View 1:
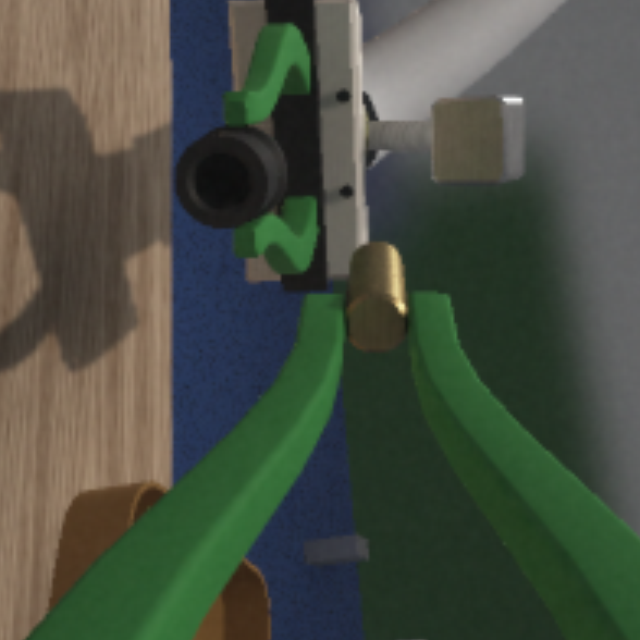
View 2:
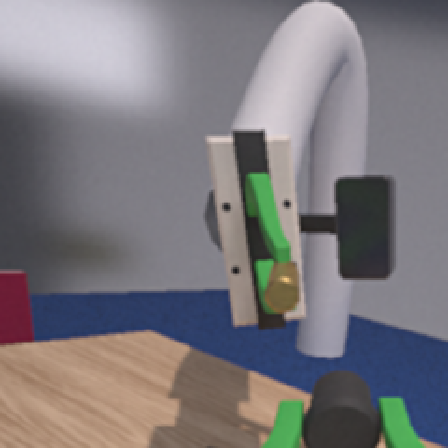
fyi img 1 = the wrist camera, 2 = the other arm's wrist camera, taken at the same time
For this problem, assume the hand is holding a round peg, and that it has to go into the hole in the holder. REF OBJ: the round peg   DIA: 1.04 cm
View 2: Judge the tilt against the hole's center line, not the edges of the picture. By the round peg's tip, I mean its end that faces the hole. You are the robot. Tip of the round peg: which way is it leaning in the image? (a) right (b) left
a
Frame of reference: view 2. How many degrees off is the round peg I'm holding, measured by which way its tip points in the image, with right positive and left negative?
4°
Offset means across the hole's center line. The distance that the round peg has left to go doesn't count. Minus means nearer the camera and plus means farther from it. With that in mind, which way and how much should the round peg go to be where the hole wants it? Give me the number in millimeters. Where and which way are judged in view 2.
+27.4 mm
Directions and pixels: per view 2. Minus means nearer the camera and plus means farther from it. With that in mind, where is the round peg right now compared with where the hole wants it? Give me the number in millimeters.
-27.4 mm
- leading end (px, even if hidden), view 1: (376, 265)
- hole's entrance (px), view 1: (220, 182)
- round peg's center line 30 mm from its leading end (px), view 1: (376, 315)
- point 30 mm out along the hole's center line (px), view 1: (185, 200)
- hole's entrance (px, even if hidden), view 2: (340, 398)
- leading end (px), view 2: (282, 296)
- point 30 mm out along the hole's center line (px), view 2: (339, 363)
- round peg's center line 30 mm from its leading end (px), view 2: (284, 276)
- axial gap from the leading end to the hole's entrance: 0.67 cm
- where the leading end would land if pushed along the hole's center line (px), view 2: (280, 301)
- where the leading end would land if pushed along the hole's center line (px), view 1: (376, 259)
